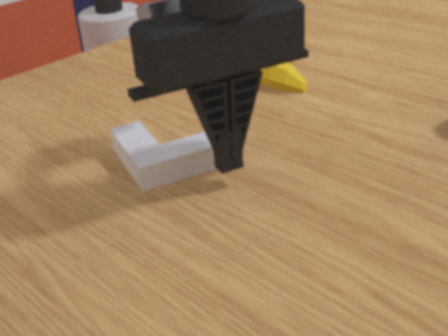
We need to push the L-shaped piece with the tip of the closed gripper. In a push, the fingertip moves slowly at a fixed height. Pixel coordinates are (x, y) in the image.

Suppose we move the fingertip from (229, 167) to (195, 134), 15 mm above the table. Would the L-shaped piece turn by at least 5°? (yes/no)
yes
